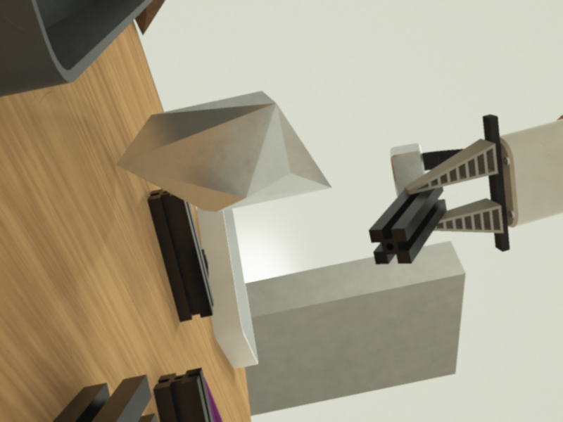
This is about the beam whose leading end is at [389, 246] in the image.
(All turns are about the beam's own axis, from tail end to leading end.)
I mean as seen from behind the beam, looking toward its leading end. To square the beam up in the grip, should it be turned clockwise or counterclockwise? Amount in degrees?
2.9 deg counterclockwise
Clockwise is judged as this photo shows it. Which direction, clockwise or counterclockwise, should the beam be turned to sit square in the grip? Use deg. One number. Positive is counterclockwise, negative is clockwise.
-2.9
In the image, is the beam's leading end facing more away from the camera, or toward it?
Toward
